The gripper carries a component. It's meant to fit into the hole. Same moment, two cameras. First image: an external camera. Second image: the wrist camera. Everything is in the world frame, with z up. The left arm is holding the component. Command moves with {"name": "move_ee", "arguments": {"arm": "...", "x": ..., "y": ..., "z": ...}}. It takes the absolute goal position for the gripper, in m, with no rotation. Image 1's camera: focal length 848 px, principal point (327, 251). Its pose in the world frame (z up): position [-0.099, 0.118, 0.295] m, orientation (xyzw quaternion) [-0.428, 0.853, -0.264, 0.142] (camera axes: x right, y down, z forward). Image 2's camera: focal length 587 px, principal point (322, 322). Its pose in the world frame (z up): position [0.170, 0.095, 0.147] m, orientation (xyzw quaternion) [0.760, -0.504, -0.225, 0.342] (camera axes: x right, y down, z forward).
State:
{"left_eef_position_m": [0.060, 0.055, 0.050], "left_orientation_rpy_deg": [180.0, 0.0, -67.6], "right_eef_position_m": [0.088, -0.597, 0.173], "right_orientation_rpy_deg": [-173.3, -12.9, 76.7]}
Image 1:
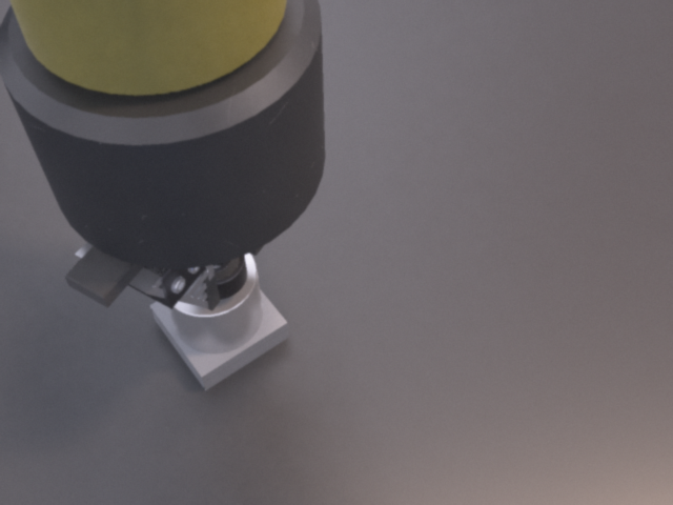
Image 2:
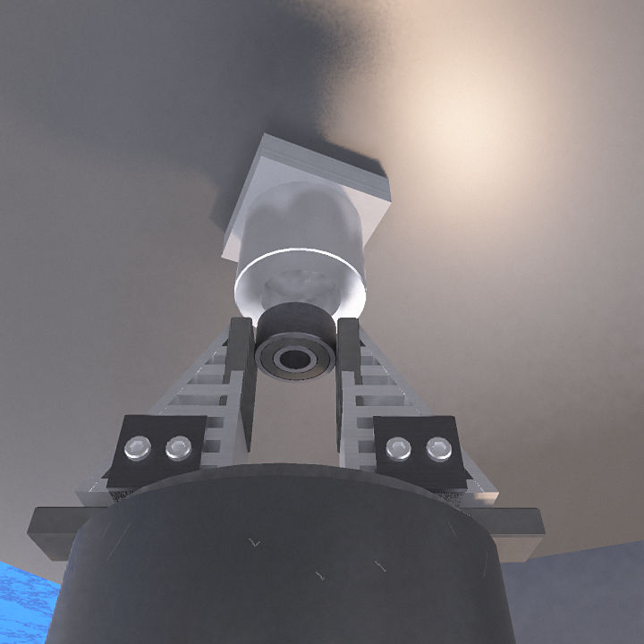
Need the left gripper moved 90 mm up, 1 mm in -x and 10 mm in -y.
{"name": "move_ee", "arguments": {"arm": "left", "x": 0.059, "y": 0.045, "z": 0.140}}
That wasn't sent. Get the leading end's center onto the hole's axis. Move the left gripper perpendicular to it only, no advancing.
{"name": "move_ee", "arguments": {"arm": "left", "x": 0.066, "y": 0.056, "z": 0.050}}
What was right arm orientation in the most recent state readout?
[-173.3, -12.9, 76.7]
